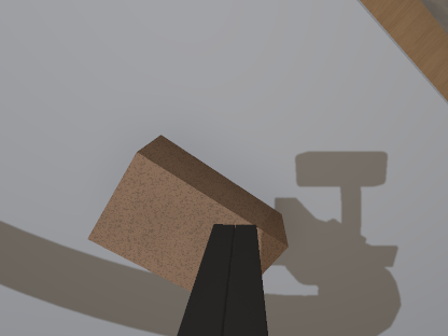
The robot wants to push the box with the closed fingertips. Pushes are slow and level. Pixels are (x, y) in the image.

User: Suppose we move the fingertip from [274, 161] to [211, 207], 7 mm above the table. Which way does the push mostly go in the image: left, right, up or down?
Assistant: left

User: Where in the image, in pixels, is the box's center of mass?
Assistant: [195, 225]

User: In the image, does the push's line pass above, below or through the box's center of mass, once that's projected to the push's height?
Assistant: Through it

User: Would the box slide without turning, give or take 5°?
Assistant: Yes.
